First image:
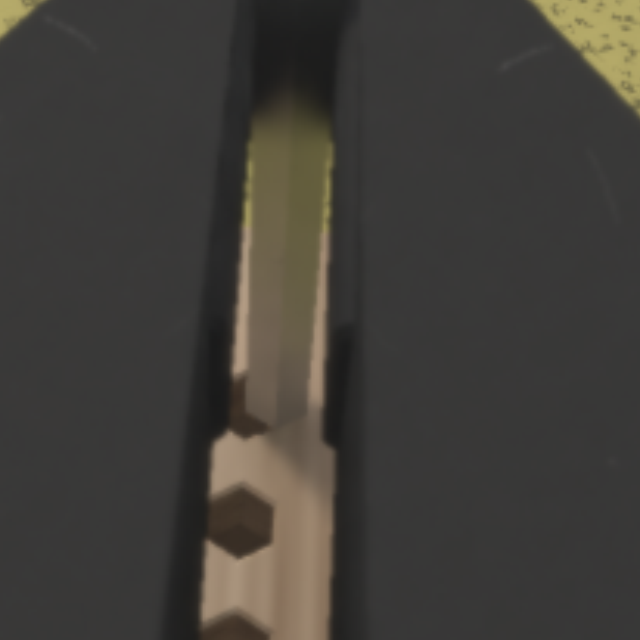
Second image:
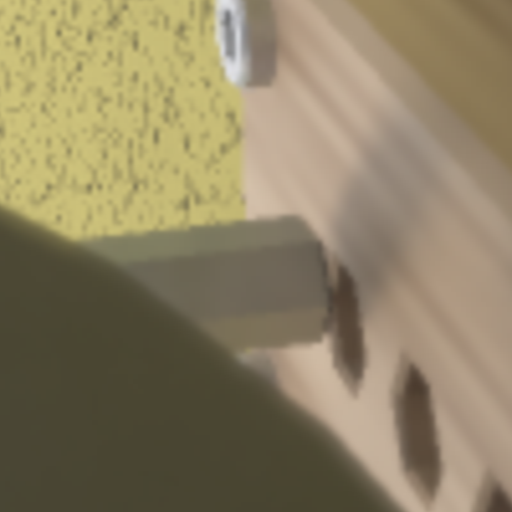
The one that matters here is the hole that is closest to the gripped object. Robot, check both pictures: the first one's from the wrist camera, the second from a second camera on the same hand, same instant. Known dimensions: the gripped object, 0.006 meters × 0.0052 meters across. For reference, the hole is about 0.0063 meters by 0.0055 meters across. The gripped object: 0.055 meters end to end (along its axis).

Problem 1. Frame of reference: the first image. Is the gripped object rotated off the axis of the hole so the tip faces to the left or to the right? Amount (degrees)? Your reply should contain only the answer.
right, 1°

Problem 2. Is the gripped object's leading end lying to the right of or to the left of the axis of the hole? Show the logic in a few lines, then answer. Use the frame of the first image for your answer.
Tip at (276,399), hole at (247,404)
Gap along the axis ≈ 1.2 mm
Pushed straight in, it lands at (276,406)
Its miss has a component of 29.2 px to the right
Scale that way ≈ 11.56 px/mm
Offset = 29.2 / 11.56 = 2.5 mm
So: right

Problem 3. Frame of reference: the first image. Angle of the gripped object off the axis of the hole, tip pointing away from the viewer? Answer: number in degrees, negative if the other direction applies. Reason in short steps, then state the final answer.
If it were straight, the gripped object would be seen about 29° from end-on
It's seen about 28° from end-on
Its tail end leans 29 - 28 = 1° toward the viewer, so its tip points away from the viewer
So: 1
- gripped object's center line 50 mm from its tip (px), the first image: (298,9)
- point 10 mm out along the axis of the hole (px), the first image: (251,344)
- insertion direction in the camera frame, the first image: [-0.02, 0.68, 0.73]
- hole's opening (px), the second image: (343,324)
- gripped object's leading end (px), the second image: (316,277)
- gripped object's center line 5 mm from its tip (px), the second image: (210,289)
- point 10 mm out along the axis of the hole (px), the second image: (131,343)
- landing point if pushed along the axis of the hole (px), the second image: (342,275)
